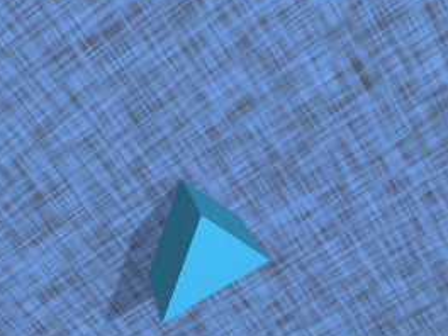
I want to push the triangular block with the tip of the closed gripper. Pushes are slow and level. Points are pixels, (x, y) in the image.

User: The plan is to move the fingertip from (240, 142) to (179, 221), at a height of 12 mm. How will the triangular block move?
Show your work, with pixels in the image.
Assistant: In the image, it goes mostly down.
The center of mass is at (199, 244). Projected to the push's height, it's at (195, 236).
The push's line passes left of the center of mass.
Pushing down, left of the center of mass, turns it counterclockwise.
Answer: It slides, and turns counterclockwise by about 35° (seen from above).
